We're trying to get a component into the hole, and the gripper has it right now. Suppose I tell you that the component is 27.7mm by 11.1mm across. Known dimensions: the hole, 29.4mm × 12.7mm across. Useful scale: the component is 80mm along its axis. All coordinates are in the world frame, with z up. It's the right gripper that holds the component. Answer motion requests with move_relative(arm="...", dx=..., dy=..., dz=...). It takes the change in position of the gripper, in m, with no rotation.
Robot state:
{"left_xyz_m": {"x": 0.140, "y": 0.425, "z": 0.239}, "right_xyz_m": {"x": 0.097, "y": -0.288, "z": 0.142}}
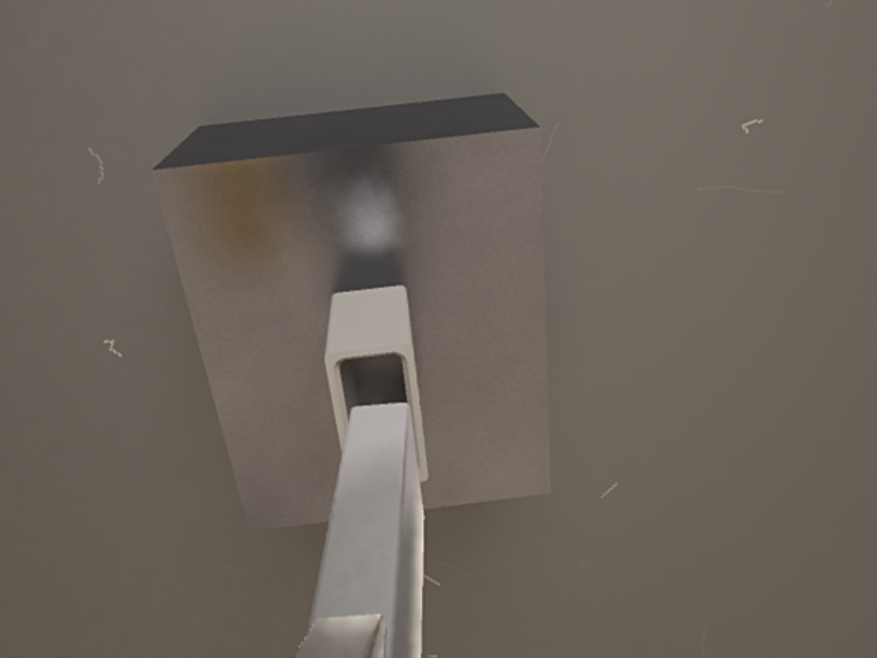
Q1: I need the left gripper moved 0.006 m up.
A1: move_relative(arm="left", dx=0.000, dy=0.000, dz=0.006)
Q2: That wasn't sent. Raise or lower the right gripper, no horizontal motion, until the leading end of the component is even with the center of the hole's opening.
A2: move_relative(arm="right", dx=0.000, dy=0.000, dz=-0.012)
